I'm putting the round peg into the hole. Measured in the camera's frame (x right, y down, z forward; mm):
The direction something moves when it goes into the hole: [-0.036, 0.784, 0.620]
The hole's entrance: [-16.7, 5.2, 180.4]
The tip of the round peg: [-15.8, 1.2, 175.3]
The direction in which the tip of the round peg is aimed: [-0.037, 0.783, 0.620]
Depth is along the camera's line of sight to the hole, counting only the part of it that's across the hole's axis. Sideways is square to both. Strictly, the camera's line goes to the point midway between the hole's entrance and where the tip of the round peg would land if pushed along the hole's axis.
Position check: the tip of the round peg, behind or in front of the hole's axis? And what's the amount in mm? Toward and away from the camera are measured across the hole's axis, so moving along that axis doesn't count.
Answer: in front, 1.6 mm
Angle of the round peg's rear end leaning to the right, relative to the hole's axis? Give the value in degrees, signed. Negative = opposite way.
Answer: 0
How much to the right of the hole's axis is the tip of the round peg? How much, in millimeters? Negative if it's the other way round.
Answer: 0.5
